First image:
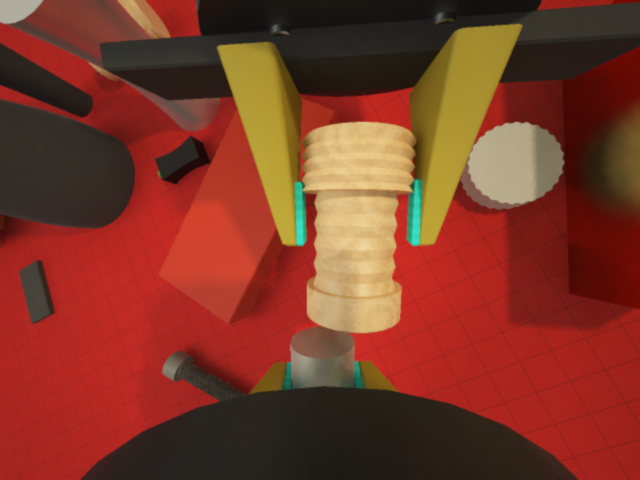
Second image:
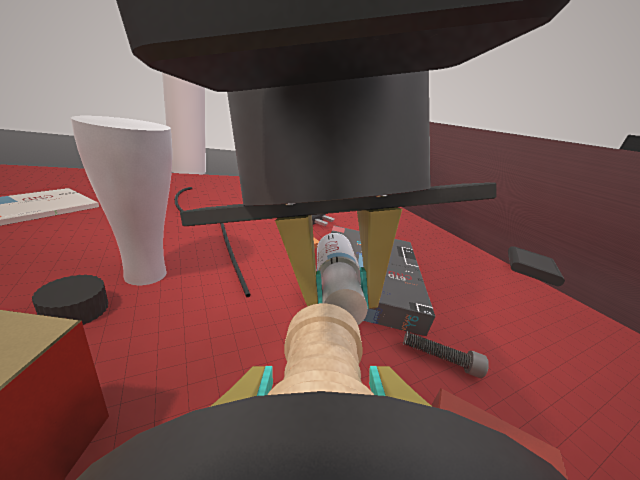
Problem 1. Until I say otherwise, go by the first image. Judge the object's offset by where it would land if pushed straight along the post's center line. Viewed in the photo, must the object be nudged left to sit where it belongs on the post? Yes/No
Yes

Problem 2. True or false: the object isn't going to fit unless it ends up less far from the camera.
True

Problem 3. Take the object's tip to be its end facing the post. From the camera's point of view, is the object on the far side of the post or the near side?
The far side

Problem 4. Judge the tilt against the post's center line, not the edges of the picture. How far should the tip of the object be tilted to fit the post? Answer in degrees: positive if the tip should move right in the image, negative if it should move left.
+2°

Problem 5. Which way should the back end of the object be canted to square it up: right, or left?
It should be canted left.

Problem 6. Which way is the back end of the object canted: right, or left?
It's canted right.
